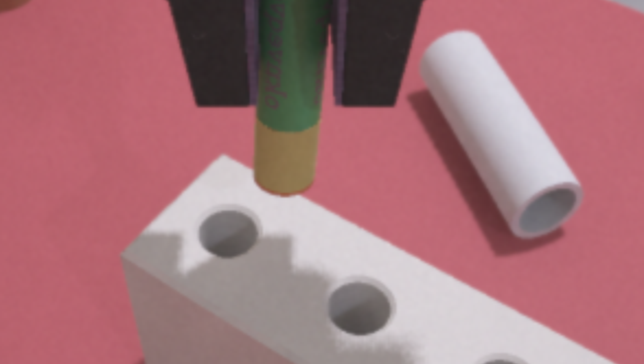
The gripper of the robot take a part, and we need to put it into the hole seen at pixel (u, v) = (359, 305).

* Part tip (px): [283, 176]
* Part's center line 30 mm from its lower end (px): [293, 29]
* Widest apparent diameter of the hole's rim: 64 px
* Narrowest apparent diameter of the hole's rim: 53 px
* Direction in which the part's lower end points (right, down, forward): [-0.06, 0.71, 0.70]
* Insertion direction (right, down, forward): [-0.02, 0.65, 0.76]
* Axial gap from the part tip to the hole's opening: 17.0 mm
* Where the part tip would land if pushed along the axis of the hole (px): [282, 238]
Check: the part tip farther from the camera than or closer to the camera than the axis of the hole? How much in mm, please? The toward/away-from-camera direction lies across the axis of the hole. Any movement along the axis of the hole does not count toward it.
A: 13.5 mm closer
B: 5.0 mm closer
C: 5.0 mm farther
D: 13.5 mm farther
D
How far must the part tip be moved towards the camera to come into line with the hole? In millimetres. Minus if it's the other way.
13.5
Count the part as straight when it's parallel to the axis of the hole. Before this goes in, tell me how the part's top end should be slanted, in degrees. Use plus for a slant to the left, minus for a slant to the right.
+2°
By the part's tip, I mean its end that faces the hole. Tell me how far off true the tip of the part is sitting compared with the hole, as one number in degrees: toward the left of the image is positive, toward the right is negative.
2°
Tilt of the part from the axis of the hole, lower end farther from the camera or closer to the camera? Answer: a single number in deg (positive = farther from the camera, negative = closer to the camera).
-4
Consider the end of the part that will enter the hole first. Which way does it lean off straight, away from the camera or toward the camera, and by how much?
Toward the camera, 4°
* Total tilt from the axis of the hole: 5°
